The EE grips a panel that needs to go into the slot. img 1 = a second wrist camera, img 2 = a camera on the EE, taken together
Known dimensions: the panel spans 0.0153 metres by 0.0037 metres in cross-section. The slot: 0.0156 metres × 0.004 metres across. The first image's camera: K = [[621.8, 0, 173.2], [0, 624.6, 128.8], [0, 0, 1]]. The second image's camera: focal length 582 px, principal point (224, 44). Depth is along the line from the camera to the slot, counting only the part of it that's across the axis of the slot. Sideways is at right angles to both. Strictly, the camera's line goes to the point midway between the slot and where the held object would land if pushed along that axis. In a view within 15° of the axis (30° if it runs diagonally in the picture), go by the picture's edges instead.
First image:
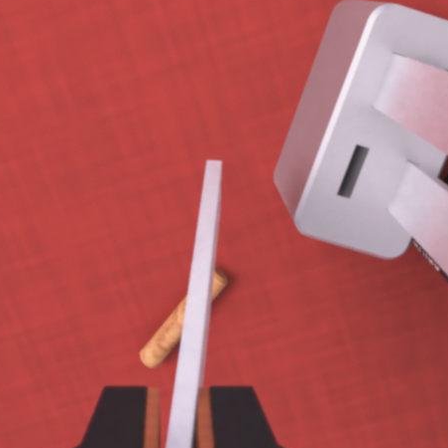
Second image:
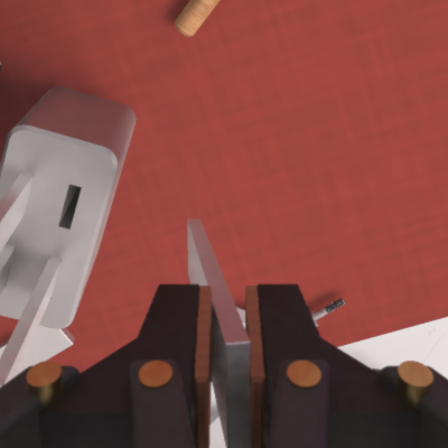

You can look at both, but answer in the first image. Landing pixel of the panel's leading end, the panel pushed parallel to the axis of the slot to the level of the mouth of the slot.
(209, 164)

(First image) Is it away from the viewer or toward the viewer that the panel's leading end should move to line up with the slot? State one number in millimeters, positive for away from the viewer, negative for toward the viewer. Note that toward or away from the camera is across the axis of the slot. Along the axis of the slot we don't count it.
22

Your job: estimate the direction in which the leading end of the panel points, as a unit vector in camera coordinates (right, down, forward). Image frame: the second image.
[-0.13, 0.08, 0.99]

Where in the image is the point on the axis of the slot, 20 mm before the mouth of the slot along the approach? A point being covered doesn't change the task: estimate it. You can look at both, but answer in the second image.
(51, 242)

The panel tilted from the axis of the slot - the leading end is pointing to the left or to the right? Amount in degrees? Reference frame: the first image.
16° right

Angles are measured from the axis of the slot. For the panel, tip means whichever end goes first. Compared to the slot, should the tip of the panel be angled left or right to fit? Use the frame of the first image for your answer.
Left.

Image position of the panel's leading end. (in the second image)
(194, 245)

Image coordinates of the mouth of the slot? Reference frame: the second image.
(69, 207)

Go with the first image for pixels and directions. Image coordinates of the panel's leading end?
(213, 184)

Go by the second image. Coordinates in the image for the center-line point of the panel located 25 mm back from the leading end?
(201, 271)

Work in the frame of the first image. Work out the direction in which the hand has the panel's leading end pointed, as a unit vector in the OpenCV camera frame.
[0.13, -0.53, 0.84]

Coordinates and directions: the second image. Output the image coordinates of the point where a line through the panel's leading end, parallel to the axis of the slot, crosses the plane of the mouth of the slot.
(196, 213)

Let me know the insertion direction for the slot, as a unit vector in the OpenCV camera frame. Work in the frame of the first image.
[0.00, -0.24, 0.97]

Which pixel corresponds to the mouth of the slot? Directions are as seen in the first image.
(353, 171)

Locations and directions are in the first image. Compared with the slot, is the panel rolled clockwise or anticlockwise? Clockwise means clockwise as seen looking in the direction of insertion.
Anticlockwise

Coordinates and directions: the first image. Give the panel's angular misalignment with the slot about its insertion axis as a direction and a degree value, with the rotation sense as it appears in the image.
anticlockwise 17 deg

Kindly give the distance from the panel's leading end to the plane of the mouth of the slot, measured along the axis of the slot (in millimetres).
18

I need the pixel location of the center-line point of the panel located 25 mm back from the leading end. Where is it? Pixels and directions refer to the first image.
(205, 253)

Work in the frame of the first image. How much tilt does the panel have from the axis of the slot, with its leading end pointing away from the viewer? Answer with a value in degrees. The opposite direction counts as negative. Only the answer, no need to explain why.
-12

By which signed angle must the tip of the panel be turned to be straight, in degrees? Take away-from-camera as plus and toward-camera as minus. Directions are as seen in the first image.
+12°
